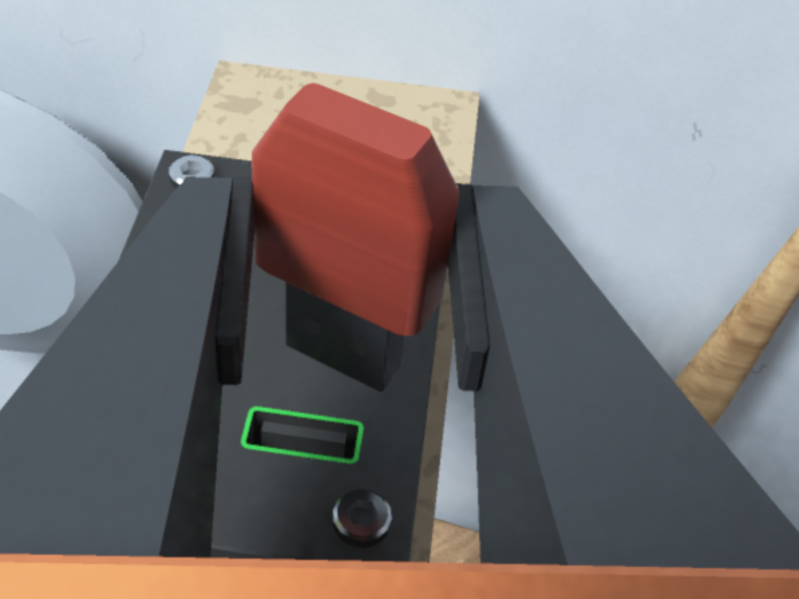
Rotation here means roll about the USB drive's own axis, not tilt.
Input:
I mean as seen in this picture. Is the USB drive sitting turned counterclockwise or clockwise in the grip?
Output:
Clockwise

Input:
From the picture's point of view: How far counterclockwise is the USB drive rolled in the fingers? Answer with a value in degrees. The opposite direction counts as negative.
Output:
-30
